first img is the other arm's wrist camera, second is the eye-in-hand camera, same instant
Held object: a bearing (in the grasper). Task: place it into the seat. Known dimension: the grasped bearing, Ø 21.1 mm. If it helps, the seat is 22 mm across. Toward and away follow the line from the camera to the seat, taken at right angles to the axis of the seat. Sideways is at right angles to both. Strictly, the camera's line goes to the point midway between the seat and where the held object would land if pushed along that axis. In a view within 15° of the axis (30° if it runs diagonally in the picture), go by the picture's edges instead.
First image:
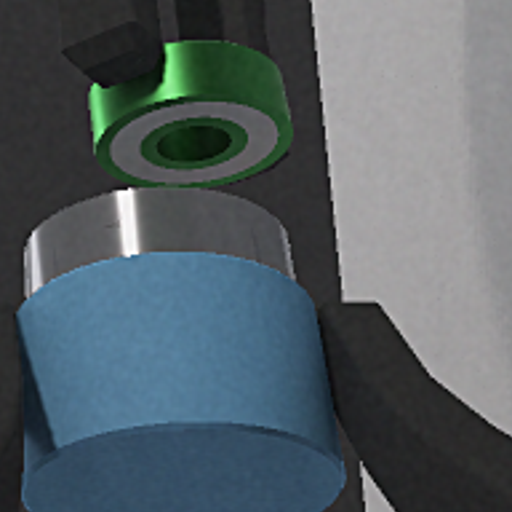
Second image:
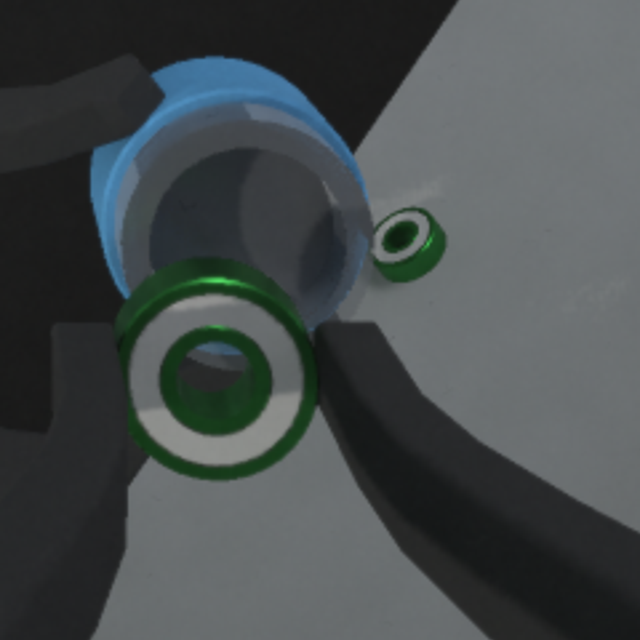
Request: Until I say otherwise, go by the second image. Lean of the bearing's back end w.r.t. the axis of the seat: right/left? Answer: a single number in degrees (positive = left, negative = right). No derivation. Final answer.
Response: 3

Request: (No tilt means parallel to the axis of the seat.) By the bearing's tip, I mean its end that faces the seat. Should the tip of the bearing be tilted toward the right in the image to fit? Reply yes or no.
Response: no

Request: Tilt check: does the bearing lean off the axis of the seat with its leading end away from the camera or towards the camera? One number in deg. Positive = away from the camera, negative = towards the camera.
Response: 1

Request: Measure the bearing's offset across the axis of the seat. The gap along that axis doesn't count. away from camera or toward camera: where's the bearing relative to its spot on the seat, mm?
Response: away from camera, 6 mm

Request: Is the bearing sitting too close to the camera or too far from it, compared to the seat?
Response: Too far

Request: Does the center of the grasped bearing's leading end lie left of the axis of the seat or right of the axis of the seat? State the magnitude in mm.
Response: left, 9 mm

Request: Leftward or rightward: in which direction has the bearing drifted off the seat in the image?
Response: Leftward
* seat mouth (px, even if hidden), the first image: (155, 253)
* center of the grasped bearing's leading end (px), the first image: (193, 144)
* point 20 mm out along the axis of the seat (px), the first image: (137, 90)
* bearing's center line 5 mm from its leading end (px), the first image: (186, 101)
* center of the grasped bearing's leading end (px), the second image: (209, 354)
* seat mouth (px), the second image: (247, 246)
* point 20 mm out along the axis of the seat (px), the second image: (285, 318)
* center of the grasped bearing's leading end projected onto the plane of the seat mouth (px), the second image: (199, 326)
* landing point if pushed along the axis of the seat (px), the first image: (202, 208)

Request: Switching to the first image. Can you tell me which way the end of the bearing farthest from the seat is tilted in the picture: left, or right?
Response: Left
